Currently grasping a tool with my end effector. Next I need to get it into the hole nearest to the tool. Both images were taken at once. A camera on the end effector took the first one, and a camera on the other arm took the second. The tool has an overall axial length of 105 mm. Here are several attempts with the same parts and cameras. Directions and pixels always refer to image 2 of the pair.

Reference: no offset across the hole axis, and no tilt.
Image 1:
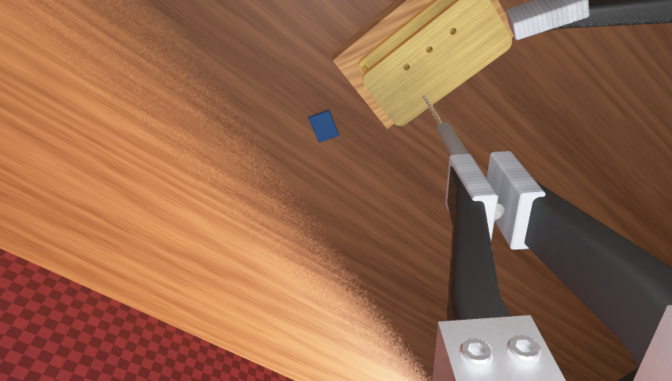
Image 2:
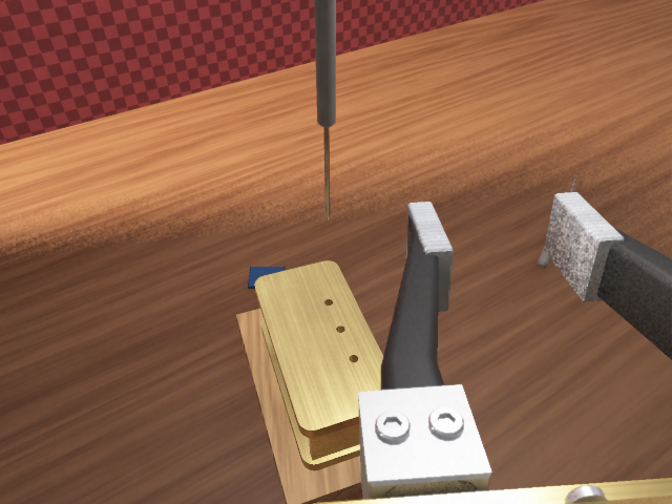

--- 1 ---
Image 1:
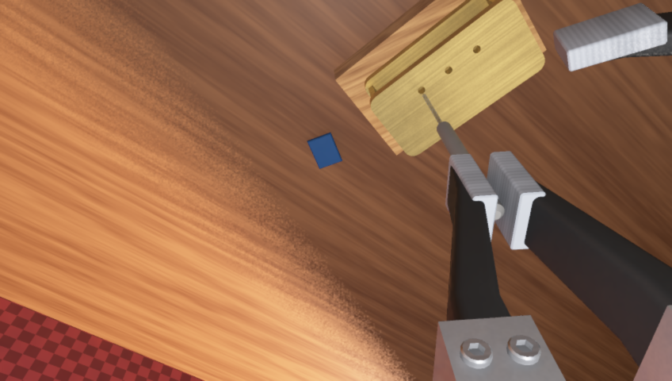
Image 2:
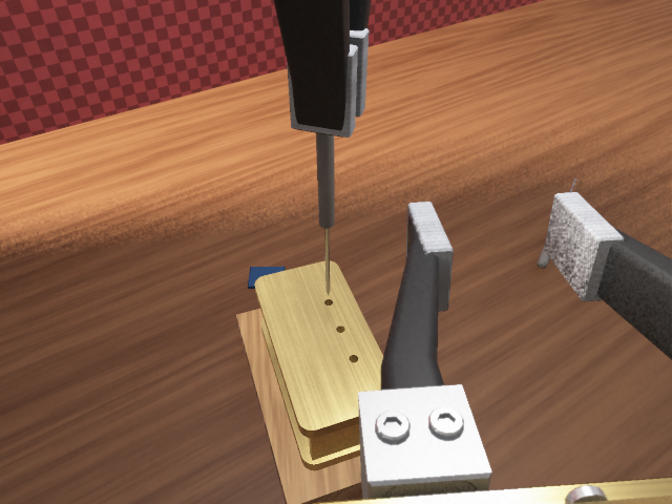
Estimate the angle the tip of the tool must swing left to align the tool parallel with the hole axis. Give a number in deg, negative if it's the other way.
0.3
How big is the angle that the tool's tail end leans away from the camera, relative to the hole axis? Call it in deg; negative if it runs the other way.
0.0

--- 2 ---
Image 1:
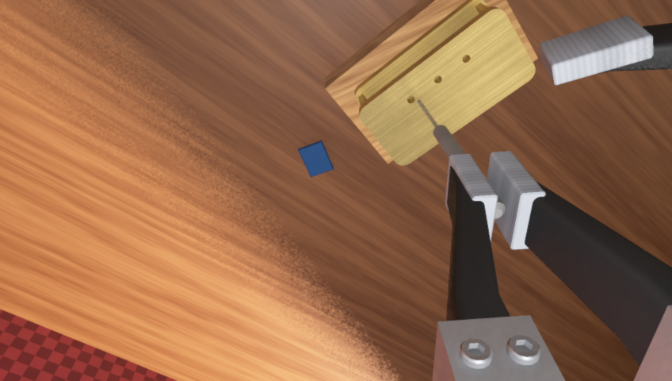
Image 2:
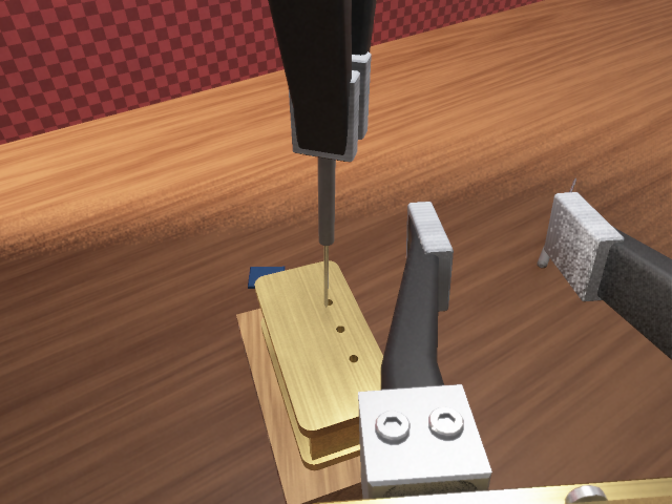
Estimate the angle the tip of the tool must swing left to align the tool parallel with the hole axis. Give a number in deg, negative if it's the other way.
-0.8
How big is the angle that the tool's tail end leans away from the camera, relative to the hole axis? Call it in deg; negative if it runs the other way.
-1.9

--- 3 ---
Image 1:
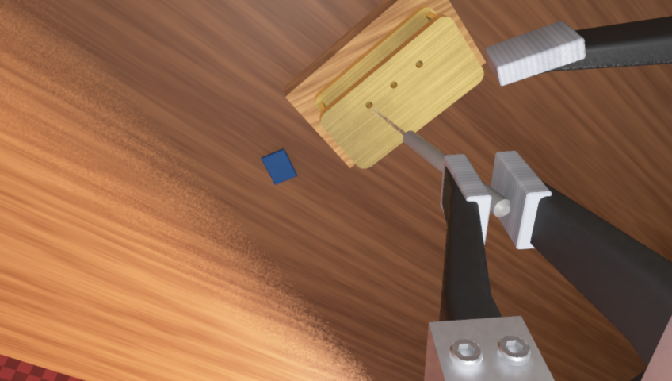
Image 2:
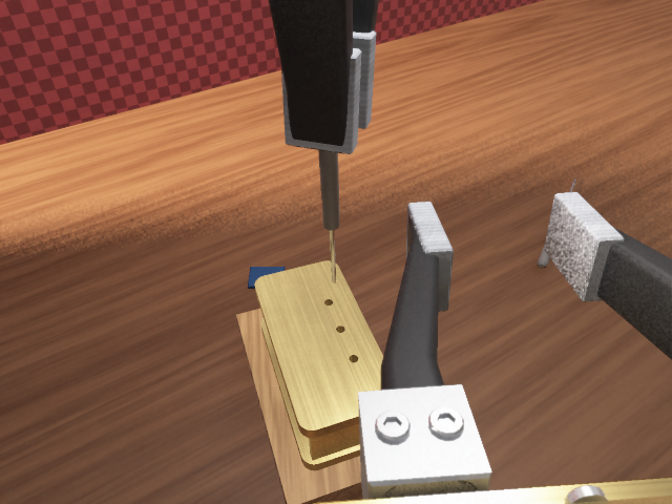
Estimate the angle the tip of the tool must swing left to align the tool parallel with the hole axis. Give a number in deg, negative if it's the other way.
1.5
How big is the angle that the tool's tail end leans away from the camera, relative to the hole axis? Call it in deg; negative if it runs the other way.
-10.5

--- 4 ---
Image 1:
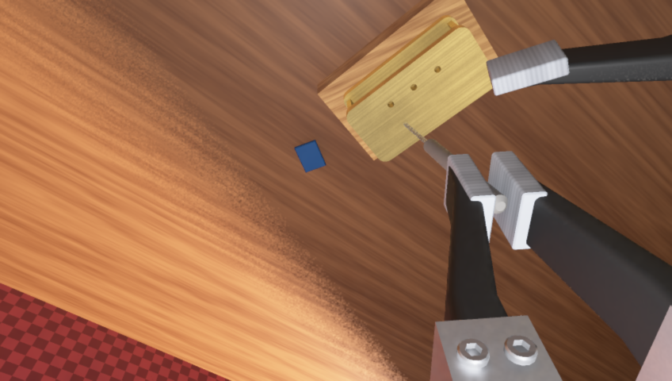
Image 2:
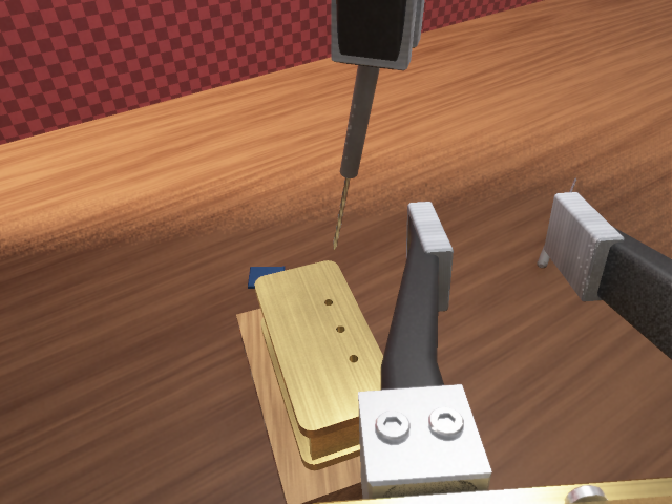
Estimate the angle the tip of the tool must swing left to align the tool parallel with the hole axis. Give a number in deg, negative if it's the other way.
-6.6
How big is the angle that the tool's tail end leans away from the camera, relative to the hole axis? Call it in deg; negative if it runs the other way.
-8.1
